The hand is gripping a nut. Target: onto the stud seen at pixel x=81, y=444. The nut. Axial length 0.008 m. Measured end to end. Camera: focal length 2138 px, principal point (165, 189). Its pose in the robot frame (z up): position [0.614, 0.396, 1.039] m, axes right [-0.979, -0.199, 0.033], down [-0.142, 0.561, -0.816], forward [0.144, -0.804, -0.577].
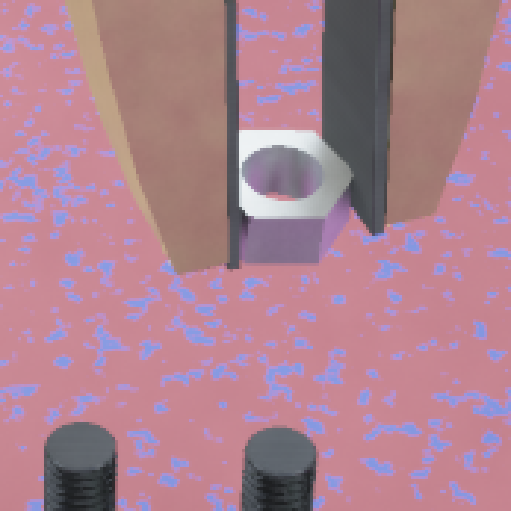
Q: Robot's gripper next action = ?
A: Swing the nut's tail end 8 deg away from the camera, pivoting on its lower end. Move the nut 24.0 mm left and 9.4 mm toward the camera. Then slide it straight on.

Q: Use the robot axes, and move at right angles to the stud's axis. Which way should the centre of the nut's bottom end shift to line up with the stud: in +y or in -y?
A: +y

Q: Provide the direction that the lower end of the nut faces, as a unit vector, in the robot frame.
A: [0.05, -0.13, -0.99]

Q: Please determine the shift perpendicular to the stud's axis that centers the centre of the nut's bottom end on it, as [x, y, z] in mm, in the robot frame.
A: [22.2, 13.3, 0.0]

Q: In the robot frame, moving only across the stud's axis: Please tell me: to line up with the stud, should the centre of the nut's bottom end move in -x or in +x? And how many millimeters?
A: +x, 22.2 mm

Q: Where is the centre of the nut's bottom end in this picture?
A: (276, 221)

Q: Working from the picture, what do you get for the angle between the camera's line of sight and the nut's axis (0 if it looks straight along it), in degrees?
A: 47 deg

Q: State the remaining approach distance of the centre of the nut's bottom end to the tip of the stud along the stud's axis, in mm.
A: 31.3 mm

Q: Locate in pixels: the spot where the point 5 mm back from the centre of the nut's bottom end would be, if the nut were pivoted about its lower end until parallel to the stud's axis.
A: (278, 189)

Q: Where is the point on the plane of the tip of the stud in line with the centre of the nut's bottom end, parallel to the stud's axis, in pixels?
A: (261, 406)
